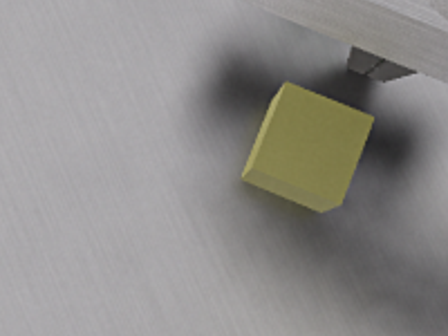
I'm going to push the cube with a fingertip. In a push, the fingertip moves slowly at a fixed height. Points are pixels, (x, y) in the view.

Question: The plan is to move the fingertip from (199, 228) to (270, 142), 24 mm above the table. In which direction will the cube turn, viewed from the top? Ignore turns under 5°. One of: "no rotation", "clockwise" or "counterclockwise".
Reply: clockwise

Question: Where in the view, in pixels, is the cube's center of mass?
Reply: (304, 149)
